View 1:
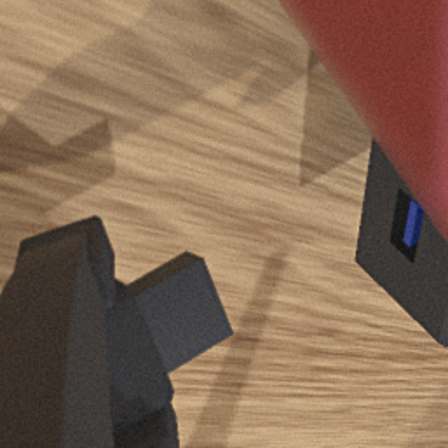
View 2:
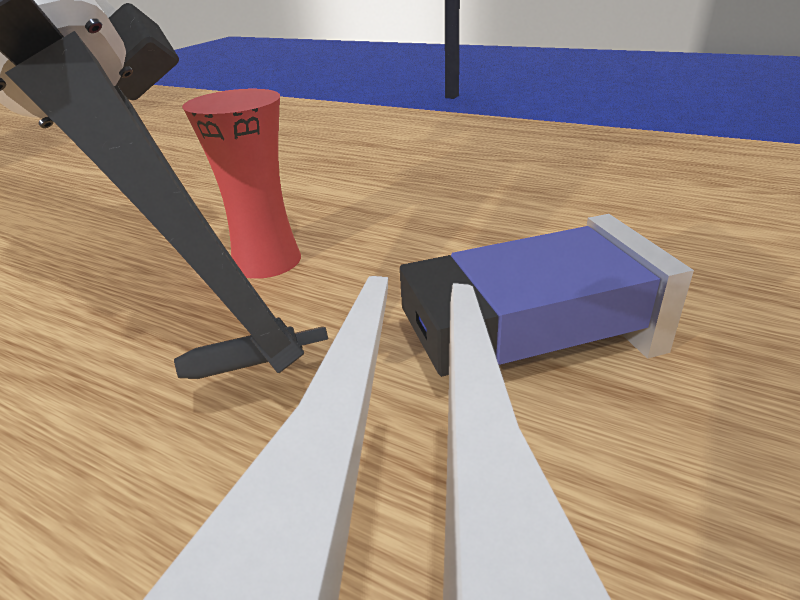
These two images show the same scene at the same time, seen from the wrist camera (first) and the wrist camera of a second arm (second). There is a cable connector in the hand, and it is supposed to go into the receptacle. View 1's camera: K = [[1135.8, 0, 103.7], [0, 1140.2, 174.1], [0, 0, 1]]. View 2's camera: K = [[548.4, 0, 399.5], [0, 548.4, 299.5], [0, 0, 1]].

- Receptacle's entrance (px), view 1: [406, 226]
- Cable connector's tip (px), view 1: [211, 291]
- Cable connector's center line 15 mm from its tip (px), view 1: [113, 349]
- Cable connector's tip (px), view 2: [325, 332]
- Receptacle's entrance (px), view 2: [421, 325]
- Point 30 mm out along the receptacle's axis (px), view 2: [340, 343]
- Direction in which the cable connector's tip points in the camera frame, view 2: [0.95, -0.22, 0.23]
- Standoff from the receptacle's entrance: 33.6 mm
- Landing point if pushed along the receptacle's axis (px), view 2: [413, 313]
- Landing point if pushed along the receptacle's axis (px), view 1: [409, 177]
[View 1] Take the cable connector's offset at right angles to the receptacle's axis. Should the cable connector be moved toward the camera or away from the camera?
away from the camera
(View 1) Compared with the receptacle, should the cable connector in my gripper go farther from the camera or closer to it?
It should go farther from the camera.
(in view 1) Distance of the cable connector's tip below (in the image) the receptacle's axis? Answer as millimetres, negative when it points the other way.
-5.6
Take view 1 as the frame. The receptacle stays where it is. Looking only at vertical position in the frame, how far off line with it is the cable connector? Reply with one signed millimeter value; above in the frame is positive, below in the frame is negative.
+5.6 mm
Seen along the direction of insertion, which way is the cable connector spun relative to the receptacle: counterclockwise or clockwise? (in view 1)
It's spun counterclockwise.
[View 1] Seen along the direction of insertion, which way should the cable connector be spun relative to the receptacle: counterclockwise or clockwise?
It should be spun clockwise.
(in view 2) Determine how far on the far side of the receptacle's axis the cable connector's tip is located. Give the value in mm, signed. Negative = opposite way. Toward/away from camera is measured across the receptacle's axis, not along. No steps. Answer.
8.2
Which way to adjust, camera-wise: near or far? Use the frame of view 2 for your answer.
Near.
